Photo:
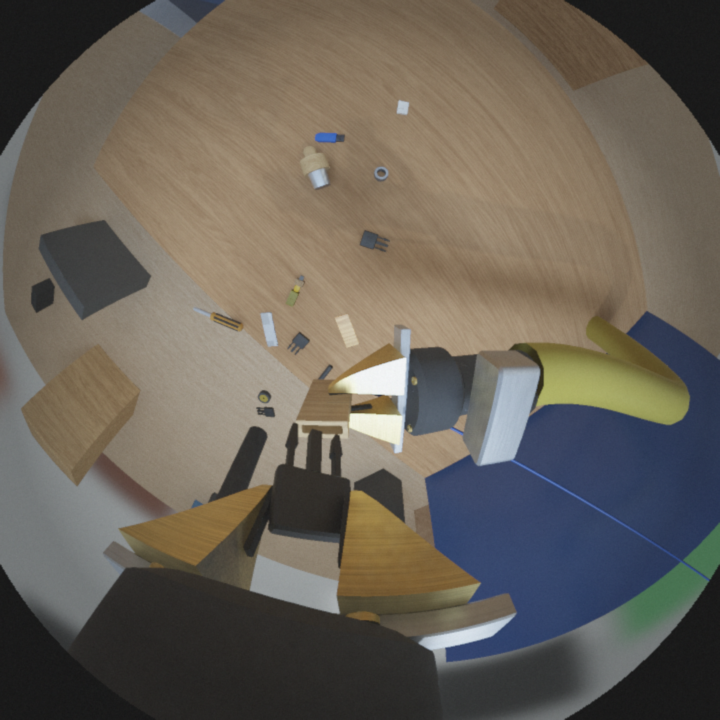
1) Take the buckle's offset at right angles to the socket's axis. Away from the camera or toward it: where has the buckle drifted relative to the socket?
Toward it
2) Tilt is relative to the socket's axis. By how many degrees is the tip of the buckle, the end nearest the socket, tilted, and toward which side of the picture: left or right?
9° to the left
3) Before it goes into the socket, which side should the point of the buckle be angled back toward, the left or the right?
It should be angled back toward the right.
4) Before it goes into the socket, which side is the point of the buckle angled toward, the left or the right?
It's angled toward the left.
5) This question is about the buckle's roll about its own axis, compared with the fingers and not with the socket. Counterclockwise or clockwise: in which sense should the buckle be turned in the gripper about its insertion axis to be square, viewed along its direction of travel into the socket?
Counterclockwise
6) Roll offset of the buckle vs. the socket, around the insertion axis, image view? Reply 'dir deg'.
cw 27
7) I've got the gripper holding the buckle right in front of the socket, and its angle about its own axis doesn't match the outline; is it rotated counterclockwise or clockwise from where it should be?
It's rotated 27° clockwise from where it should be.
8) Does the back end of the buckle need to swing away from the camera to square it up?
No
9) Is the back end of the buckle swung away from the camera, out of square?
Yes
